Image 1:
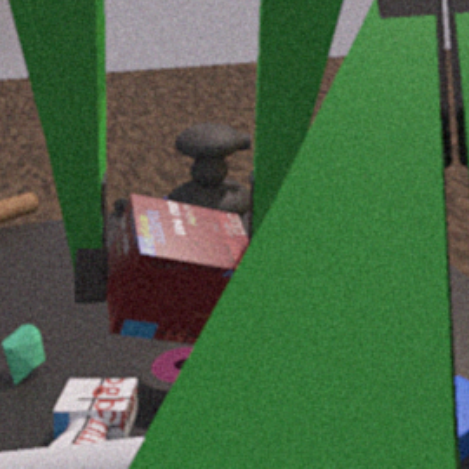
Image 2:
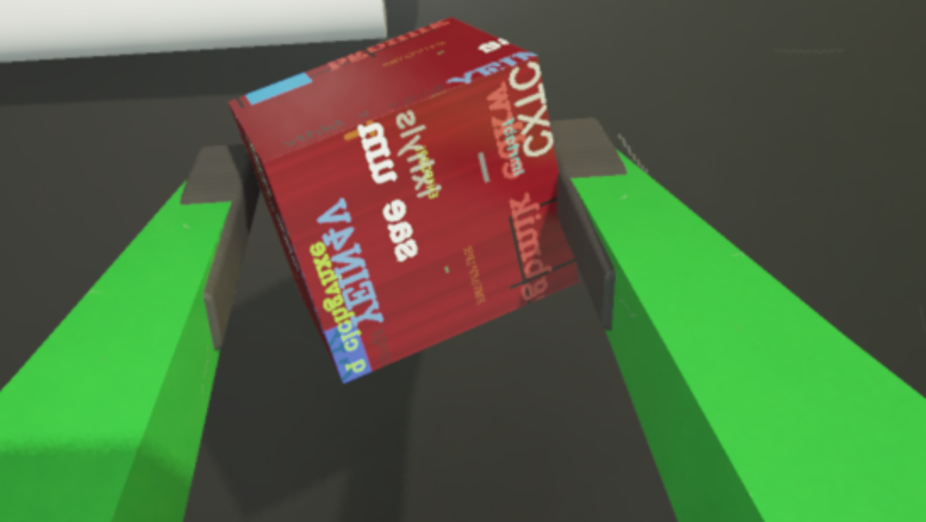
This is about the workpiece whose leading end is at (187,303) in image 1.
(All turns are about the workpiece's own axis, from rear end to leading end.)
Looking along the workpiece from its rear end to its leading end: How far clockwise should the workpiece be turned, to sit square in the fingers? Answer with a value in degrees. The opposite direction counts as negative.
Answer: 19
